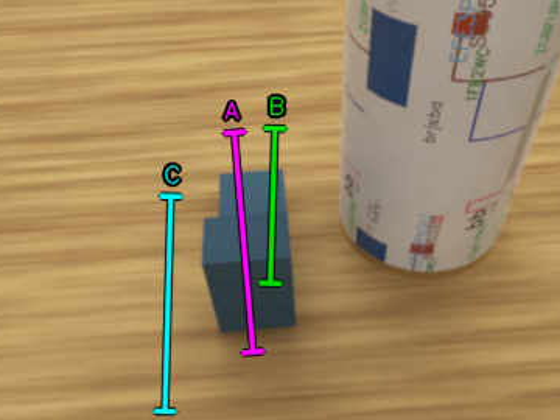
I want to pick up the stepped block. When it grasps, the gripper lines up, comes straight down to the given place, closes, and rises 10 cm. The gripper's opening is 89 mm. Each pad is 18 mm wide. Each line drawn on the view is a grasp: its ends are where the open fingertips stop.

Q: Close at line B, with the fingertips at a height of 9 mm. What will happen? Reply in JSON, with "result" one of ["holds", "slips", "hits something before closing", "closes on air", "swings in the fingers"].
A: {"result": "hits something before closing"}
